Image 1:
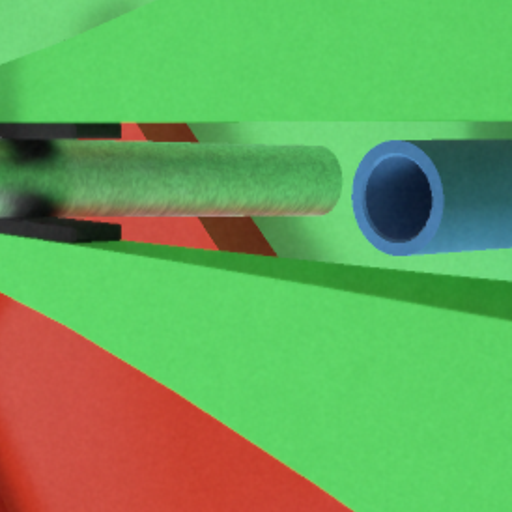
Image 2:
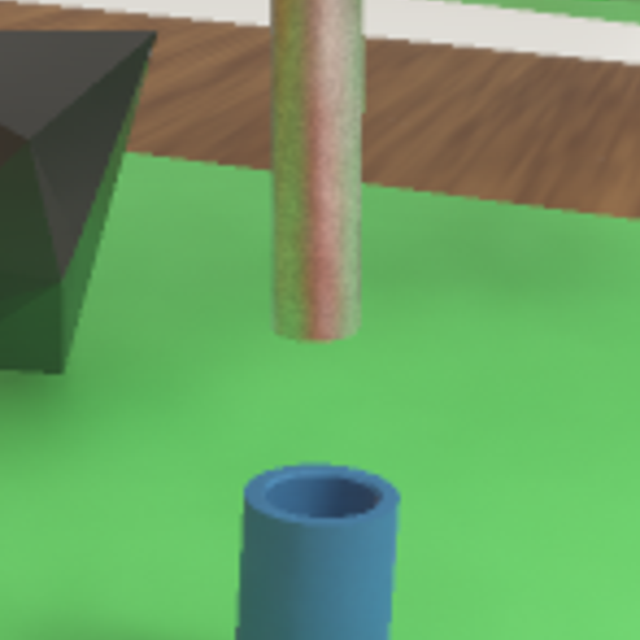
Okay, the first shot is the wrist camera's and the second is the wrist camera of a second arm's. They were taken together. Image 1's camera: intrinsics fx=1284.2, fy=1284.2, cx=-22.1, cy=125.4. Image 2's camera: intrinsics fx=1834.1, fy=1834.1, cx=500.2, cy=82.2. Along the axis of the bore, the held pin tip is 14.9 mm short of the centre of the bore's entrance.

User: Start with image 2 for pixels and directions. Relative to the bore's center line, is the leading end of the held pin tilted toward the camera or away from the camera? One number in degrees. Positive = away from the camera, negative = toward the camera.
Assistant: 4

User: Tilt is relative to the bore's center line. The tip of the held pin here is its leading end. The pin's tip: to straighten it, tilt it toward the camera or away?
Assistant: Toward, by 4°.

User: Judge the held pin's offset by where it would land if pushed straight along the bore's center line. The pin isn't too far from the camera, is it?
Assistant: Yes, it is.

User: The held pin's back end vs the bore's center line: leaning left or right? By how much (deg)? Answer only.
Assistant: Left, 3°

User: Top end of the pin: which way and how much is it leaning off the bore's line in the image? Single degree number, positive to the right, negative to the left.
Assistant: -3°

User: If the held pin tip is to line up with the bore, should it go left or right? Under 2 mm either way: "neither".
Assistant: neither

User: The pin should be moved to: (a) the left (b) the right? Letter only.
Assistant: b
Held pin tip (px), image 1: (318, 180)
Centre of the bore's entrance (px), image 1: (395, 198)
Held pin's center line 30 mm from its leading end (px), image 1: (92, 178)
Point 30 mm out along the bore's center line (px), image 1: (206, 205)
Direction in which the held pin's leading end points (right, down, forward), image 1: [0.90, 0.03, 0.44]
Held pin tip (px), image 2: (316, 325)
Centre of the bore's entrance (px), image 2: (322, 493)
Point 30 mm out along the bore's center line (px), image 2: (343, 172)
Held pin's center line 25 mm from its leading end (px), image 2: (317, 58)
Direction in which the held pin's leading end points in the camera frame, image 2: [-0.03, 0.97, 0.23]
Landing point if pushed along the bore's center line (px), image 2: (306, 481)
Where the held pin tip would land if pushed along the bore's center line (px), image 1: (408, 177)

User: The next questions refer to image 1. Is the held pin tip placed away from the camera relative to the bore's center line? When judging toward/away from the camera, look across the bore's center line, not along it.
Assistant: No

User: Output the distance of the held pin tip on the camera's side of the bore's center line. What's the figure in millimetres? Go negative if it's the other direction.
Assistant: 2.1
